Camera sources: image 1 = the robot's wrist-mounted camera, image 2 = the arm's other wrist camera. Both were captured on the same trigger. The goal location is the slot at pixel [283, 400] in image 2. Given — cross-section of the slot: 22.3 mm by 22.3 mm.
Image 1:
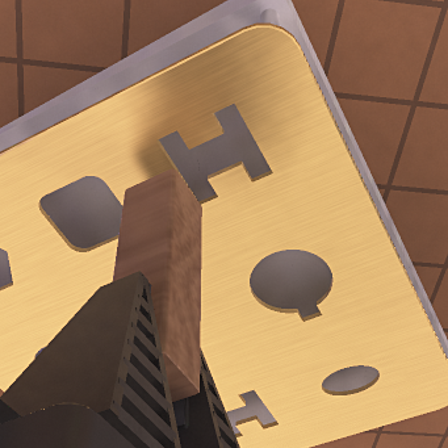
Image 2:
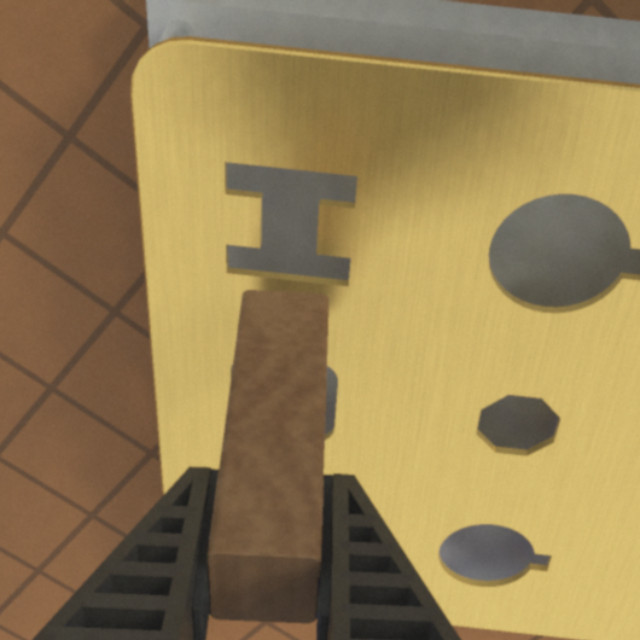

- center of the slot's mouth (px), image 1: (86, 215)
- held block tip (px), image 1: (163, 199)
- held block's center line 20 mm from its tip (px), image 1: (160, 249)
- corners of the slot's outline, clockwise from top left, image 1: (32, 201), (96, 170), (139, 229), (76, 256)
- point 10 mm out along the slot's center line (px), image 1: (80, 236)
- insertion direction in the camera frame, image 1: [0.03, -0.63, 0.77]
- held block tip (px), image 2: (284, 325)
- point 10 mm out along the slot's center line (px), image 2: (276, 432)
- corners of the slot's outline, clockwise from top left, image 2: (230, 352), (339, 365), (333, 444), (231, 432)
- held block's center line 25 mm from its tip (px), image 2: (277, 416)
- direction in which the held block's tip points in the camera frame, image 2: [0.00, -0.69, 0.72]
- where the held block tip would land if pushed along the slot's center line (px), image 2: (291, 298)
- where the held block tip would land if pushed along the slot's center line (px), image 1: (166, 182)
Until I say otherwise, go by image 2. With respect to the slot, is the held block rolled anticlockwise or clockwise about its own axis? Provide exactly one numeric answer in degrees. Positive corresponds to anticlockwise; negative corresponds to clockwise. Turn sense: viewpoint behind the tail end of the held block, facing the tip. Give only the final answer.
0
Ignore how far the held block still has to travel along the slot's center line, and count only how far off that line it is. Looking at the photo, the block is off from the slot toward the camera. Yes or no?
Yes
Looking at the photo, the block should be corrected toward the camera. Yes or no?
No
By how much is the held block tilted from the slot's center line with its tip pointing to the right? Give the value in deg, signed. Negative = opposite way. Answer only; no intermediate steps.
-5
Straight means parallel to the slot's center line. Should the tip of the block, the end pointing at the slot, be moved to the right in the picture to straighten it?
Yes
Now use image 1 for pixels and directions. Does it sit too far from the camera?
No.
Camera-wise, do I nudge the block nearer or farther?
farther
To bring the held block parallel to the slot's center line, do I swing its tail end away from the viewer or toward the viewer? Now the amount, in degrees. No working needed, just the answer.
toward, 4°
